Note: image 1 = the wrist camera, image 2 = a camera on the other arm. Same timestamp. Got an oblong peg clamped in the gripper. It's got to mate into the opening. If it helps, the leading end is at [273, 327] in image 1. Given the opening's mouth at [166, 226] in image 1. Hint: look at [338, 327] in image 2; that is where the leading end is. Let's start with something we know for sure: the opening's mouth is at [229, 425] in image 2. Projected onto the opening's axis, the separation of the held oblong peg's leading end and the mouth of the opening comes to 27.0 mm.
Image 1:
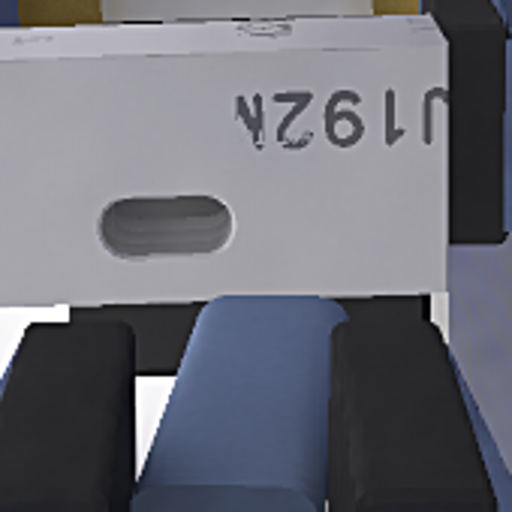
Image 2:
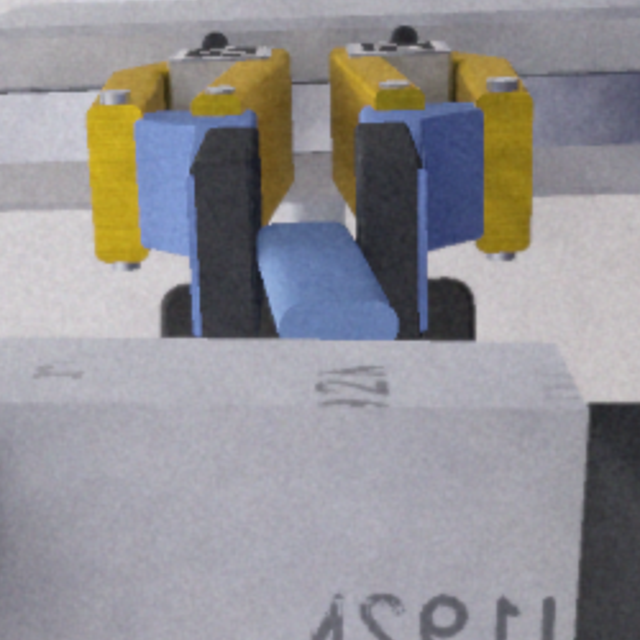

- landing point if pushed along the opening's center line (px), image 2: [343, 422]
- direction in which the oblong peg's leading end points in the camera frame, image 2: [0.07, 0.30, -0.95]
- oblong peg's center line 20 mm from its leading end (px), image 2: [316, 273]
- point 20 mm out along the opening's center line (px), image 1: [157, 297]
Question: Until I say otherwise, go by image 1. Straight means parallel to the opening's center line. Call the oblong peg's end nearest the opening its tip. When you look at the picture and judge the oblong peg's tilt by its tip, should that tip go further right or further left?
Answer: The tip should go further left.
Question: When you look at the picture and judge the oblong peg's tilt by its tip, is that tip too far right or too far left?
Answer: The tip is too far right.
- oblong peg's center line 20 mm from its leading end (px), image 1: [246, 433]
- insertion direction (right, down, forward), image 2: [-0.04, 0.28, -0.96]
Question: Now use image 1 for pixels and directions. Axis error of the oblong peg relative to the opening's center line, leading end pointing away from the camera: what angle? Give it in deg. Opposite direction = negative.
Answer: -1
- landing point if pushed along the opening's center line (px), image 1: [267, 227]
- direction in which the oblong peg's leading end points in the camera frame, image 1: [0.11, -0.30, 0.95]
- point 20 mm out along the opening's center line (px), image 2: [241, 351]
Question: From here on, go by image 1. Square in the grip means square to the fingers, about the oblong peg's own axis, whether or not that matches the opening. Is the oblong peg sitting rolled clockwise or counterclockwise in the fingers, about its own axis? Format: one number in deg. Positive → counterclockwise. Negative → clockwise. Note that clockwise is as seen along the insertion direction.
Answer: 2
